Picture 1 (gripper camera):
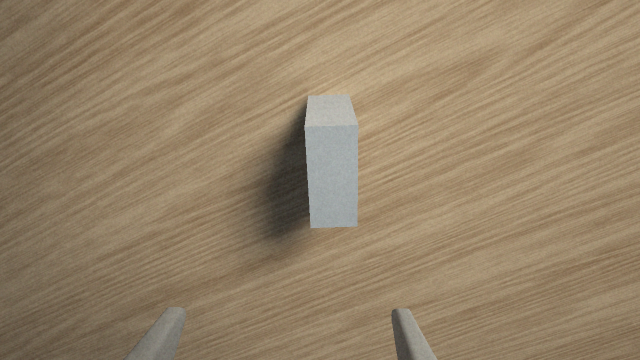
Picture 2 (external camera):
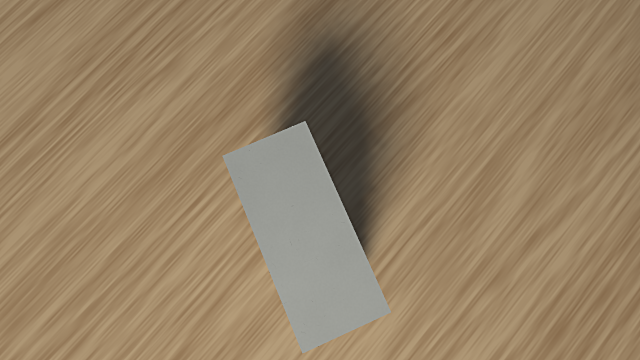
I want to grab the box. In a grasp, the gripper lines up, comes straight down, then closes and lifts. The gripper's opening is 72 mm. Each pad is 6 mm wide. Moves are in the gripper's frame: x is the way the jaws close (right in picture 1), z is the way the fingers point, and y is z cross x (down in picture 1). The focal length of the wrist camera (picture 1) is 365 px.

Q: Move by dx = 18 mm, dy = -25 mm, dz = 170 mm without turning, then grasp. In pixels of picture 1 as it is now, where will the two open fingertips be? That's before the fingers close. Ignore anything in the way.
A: (281, 109) and (378, 110)

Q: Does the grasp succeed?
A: Yes.
